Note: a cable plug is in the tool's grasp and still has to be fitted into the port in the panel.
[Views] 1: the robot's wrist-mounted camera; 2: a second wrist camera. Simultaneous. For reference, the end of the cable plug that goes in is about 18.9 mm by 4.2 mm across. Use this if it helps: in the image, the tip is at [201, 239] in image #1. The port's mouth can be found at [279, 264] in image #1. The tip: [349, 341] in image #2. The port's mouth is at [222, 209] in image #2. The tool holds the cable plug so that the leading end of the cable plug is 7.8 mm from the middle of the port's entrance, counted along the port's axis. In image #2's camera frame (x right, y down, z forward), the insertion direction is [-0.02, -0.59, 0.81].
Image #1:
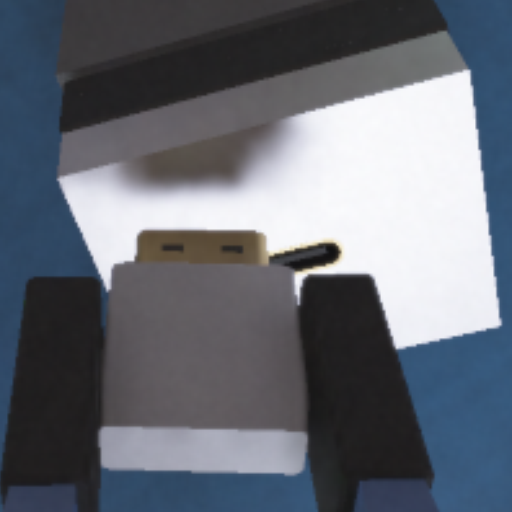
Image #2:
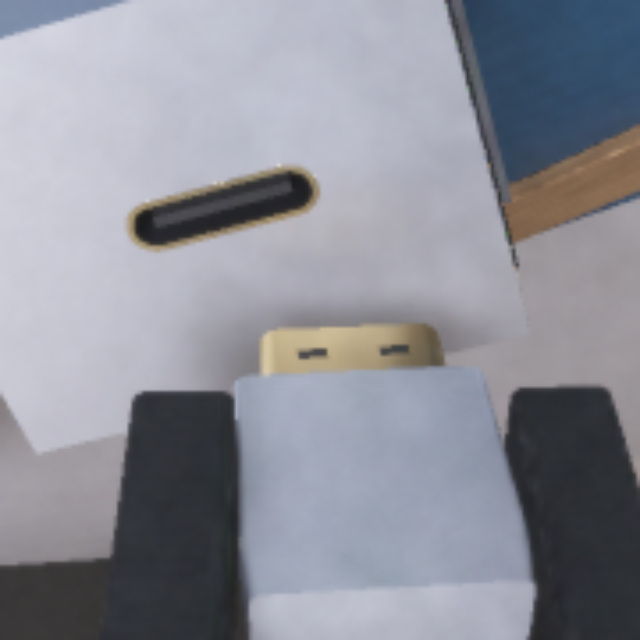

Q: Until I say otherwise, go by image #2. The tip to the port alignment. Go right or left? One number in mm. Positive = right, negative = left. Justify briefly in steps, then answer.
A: Tip at [349, 341], port at [222, 209]
Gap along the axis ≈ 7.8 mm
Pushed straight in, it lands at [346, 296]
Its miss has a component of 123.6 px right
Scale that way ≈ 9.35 px/mm
Offset = 123.6 / 9.35 = 13.2 mm
Answer: -13.2
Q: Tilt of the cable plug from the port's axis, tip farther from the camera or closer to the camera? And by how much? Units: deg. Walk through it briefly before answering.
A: Tip at [349, 341]
30 mm back along its center line: [381, 553]
If it were straight, that would be at [363, 558]
The difference has a component of 4.6 px closer to the camera
At about 7.92 px/mm, that's 4.6 / 7.92 = 0.6 mm
Its tail end leans asin(0.6 / 30) = 1° that way, so its tip points farther from the camera
Answer: 1° farther
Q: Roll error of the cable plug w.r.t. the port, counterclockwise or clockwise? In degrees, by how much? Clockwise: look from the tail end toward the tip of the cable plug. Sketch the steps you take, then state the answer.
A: Across its tip, its midline runs from [260, 345] to [437, 337]
Matched to the port, that would run from [264, 365] to [434, 316]
So it's rolled about 17° clockwise
Answer: 17° clockwise
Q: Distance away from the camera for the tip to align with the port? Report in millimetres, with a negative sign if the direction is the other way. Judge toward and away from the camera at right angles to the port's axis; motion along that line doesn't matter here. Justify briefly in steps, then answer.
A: Image #2: tip at [349, 341], port at [222, 209]
Image #1: tip at [201, 239], port at [279, 264]
Let g be the gap along the axis, d the offset away from image #2's camera, and s the offset to the right in image #2
s ≈ 13.2 mm
In image #2 it looks 12.9 mm out along the axis: 0.55 g + 0.83 d - 0.07 s = 12.9
In image #1 it looks -5.5 mm out along the axis: 0.66 g - 0.74 d - 0.17 s = -5.5
Solving: g = 7.9 mm, d = 11.4 mm
Answer: -11.4
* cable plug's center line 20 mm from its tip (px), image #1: [202, 339]
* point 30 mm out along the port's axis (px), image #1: [307, 410]
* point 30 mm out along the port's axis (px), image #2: [209, 399]
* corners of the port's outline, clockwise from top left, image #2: [126, 213], [303, 166], [317, 204], [143, 250]
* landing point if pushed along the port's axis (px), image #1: [198, 206]
